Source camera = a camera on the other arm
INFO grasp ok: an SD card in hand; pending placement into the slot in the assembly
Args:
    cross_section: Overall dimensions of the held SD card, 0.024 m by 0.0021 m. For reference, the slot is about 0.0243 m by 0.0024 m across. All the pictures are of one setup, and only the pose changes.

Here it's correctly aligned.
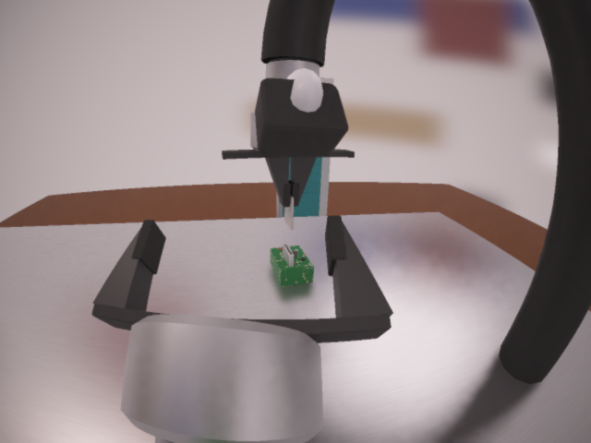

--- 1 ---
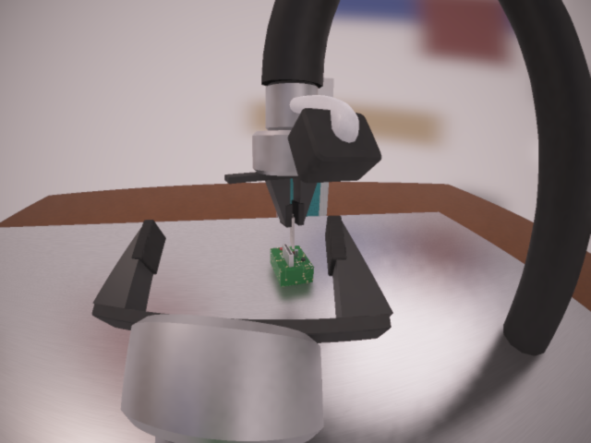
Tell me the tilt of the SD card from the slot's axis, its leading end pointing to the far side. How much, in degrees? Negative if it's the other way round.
-3
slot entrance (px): (288, 249)

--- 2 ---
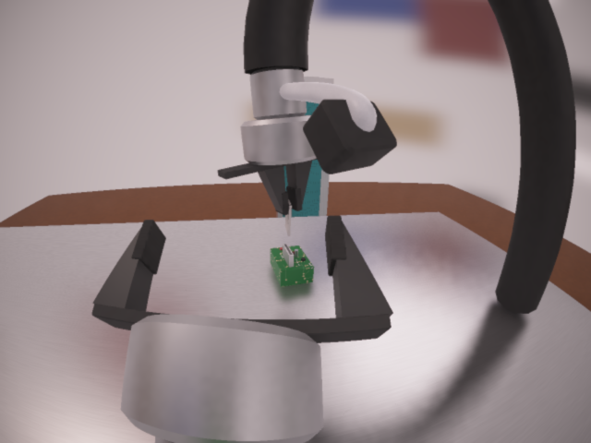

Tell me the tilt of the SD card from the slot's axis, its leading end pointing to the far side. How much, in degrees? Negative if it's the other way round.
2
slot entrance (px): (288, 249)
